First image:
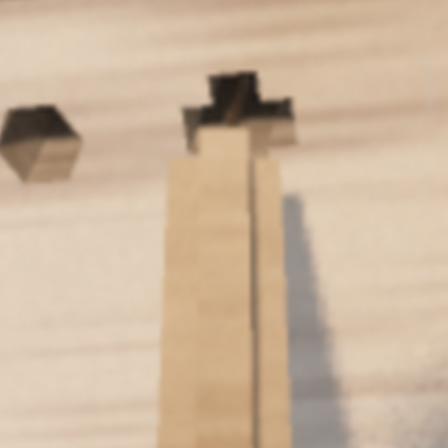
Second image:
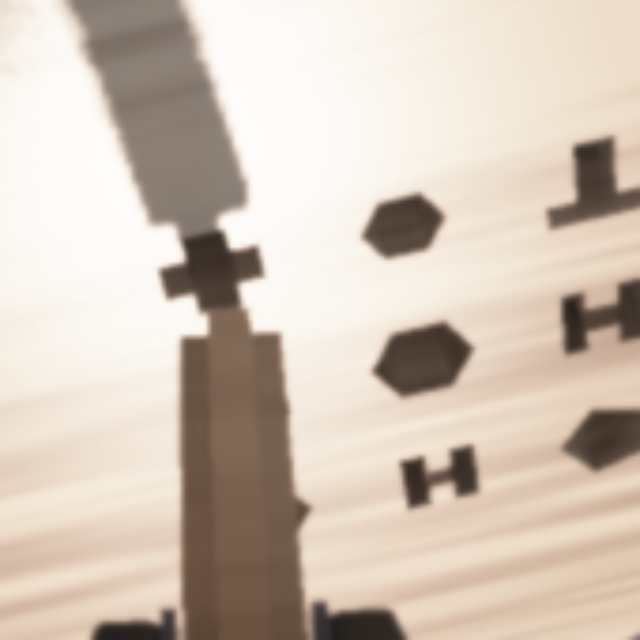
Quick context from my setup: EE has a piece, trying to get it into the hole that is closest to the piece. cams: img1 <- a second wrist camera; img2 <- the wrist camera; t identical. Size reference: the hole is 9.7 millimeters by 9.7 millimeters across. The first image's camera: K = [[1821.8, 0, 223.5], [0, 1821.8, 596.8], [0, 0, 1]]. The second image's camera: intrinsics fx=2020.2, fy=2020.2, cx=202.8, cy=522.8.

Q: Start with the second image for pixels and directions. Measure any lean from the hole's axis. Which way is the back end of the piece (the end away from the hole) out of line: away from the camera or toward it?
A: Toward it
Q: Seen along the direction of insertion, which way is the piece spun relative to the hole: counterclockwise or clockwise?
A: It's spun clockwise.
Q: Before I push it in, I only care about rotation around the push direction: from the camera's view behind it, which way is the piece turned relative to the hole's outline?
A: Clockwise
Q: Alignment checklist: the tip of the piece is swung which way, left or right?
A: right
